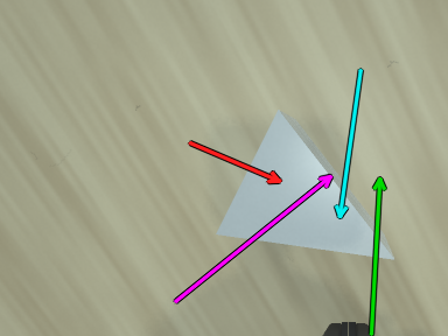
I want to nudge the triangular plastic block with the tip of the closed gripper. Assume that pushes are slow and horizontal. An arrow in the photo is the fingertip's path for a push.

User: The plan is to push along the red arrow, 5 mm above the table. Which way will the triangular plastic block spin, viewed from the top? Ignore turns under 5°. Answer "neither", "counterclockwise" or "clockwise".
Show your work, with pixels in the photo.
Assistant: The push goes from [190, 143] to [279, 180].
In the photo, it goes mostly right.
The center of mass is at [304, 196]. Projected to the push's height, it's at [307, 192].
The push's line passes through the center of mass.
Pushing right, through the center of mass, slides it with almost no turn.
Answer: neither
